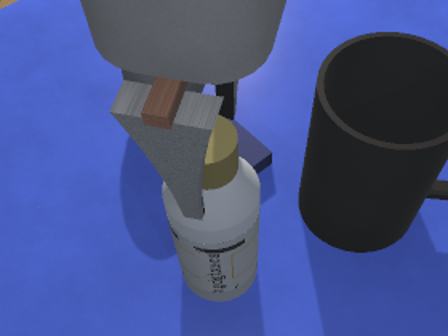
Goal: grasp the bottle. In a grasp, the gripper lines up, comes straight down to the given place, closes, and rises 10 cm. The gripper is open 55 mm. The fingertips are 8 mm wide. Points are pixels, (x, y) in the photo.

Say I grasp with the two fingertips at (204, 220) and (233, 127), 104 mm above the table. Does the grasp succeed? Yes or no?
Yes
